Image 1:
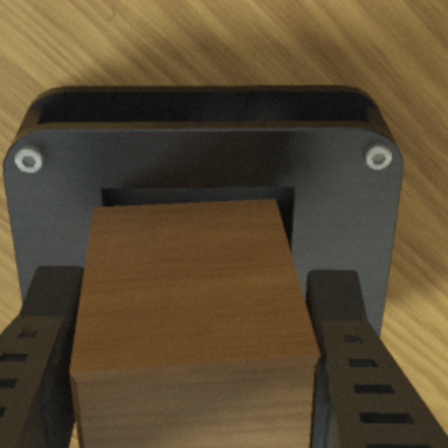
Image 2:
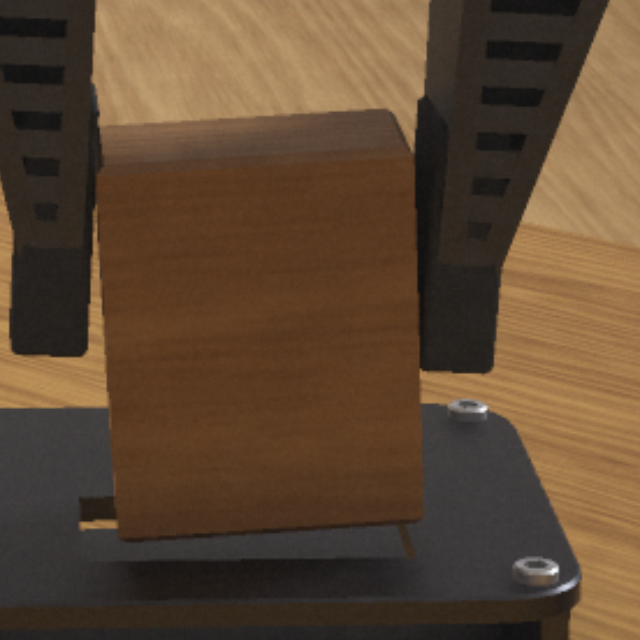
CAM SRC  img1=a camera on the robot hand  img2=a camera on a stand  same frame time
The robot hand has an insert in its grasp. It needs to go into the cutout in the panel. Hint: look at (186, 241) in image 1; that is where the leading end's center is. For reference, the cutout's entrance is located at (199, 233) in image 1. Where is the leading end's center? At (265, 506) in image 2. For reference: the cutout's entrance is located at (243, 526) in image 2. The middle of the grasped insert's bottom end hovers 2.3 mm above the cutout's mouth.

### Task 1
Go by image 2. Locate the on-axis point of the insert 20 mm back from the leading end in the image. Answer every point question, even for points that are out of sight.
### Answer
(257, 334)
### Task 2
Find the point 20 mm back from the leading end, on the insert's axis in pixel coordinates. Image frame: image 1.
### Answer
(191, 310)
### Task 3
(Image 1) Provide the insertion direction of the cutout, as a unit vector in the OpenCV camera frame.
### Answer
[-0.04, -0.45, 0.89]
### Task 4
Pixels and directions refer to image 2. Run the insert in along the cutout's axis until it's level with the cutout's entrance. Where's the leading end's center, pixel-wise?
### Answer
(265, 526)
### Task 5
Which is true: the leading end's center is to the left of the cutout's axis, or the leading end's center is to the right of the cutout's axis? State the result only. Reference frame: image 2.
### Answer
Right
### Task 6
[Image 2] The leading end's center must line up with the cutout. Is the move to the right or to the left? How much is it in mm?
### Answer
Left, 2 mm
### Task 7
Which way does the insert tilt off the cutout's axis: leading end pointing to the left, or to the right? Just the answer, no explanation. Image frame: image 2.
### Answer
Right
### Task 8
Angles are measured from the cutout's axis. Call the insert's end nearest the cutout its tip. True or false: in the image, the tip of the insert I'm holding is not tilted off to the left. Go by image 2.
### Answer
True
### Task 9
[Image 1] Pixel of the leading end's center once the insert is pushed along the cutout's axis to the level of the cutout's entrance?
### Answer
(186, 233)
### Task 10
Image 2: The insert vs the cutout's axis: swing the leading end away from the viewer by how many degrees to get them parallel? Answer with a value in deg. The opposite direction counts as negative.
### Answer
-2
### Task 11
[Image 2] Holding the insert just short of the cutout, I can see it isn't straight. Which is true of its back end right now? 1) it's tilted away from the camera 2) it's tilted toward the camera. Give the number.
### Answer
2
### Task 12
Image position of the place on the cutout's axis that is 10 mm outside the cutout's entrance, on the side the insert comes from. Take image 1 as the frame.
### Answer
(199, 266)
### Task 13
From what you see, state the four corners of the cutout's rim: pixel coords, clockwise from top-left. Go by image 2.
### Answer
(79, 497), (395, 493), (416, 557), (81, 561)
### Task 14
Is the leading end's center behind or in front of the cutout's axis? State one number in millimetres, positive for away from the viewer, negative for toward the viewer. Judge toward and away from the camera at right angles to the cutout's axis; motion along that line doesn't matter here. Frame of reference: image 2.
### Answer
0
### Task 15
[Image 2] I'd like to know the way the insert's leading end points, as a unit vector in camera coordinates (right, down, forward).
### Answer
[0.05, 0.94, 0.34]
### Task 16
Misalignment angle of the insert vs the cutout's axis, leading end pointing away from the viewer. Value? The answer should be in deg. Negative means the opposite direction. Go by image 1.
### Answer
2
